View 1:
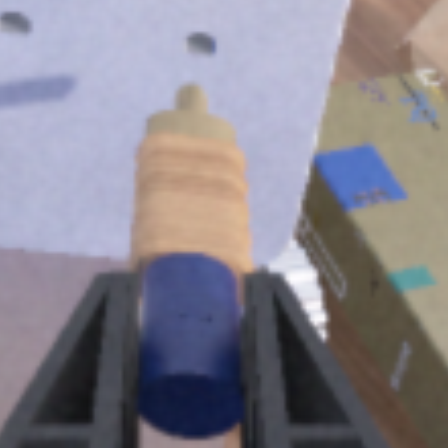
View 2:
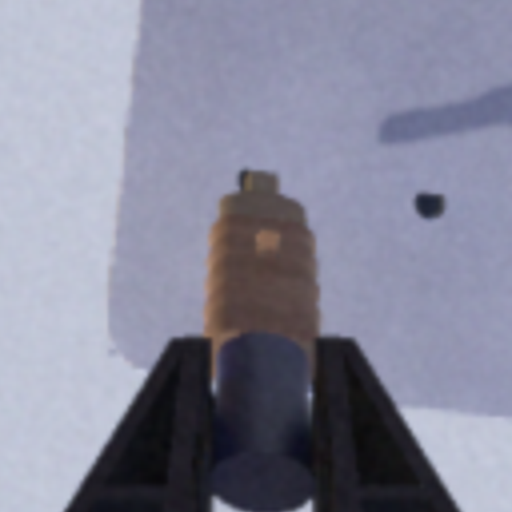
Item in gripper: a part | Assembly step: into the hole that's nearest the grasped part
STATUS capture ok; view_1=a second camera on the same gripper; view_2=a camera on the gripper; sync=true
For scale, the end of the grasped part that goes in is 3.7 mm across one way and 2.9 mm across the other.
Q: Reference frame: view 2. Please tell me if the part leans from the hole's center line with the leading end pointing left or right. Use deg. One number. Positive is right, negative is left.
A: 0

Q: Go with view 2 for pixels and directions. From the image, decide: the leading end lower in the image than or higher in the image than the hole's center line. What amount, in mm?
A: 0 mm

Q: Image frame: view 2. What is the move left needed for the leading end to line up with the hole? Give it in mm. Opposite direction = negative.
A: 1

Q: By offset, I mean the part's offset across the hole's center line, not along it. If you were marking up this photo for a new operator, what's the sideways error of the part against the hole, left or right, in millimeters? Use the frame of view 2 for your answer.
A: Right, 1 mm

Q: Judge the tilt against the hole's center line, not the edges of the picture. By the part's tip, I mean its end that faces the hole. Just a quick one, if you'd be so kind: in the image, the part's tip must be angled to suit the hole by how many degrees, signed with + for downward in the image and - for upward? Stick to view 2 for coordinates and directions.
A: +20°

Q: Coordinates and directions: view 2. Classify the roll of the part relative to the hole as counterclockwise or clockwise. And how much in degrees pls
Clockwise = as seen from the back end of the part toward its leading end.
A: Hard to tell from this view: probably between 17° clockwise and 14° counterclockwise. I'd look again from closer, or from another side.
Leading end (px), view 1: (190, 98)
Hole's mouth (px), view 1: (199, 46)
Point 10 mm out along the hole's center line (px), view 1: (199, 103)
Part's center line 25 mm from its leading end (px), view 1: (190, 185)
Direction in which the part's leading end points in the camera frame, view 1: [-0.03, -0.47, 0.88]
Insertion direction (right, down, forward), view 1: [-0.02, -0.74, 0.67]
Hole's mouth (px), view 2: (253, 180)
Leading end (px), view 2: (262, 179)
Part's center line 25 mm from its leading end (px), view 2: (262, 266)
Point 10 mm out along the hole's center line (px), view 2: (253, 180)
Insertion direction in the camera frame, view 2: [-0.03, -0.15, 0.99]
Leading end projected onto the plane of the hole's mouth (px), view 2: (262, 179)
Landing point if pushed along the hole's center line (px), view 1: (190, 47)

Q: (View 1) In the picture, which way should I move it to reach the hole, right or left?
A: right

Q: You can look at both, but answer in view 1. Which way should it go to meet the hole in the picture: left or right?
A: Right
